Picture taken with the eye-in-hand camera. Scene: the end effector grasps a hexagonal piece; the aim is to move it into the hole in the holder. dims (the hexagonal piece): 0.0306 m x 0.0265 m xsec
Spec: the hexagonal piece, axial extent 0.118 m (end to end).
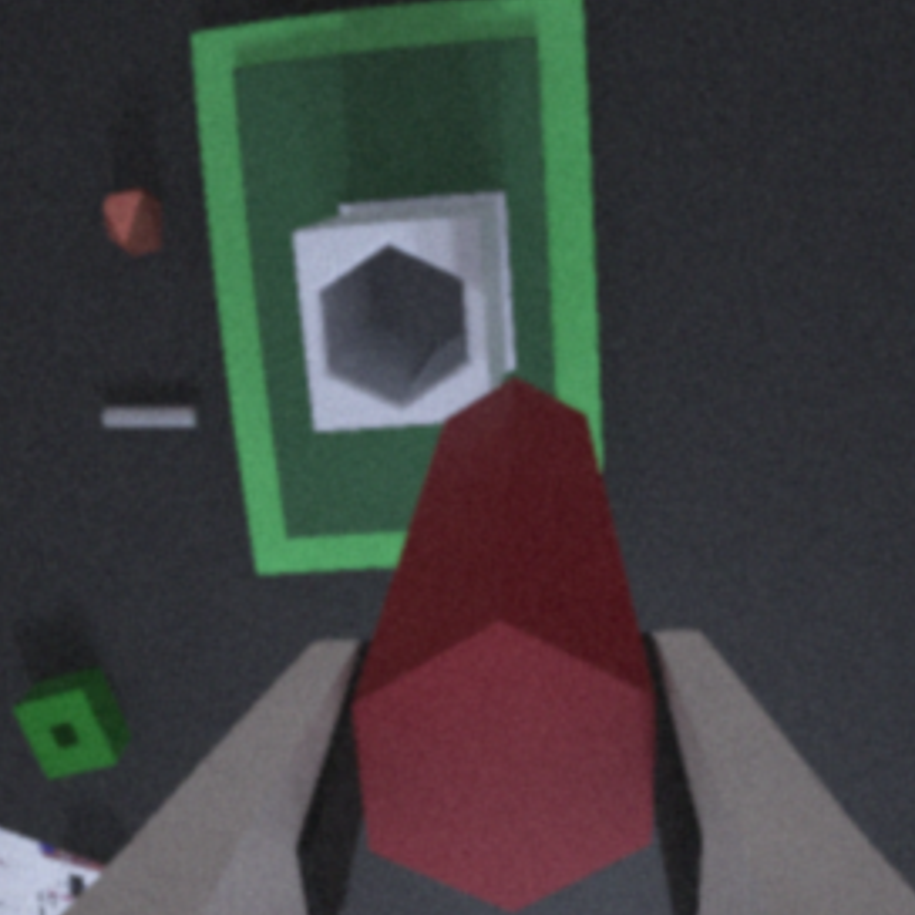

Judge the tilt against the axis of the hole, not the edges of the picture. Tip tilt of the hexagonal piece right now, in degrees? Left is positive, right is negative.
+2°
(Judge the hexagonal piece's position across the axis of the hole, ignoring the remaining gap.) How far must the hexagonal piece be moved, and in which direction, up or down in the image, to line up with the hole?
21.7 mm up
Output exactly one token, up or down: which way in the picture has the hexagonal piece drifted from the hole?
down
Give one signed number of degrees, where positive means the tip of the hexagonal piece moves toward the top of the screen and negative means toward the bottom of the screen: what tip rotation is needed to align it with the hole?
2
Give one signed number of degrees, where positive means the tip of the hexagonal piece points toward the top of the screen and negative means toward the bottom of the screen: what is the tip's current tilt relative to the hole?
-2
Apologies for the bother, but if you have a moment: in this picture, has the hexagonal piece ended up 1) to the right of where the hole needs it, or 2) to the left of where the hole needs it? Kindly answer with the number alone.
1
